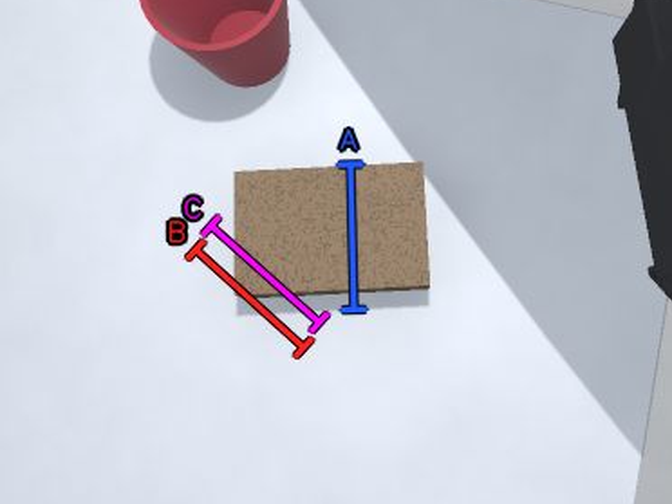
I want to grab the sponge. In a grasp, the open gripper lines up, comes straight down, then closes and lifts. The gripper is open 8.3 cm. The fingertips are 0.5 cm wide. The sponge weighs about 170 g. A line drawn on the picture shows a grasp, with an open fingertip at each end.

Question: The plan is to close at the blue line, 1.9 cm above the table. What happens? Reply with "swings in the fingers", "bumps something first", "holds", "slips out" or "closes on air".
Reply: holds
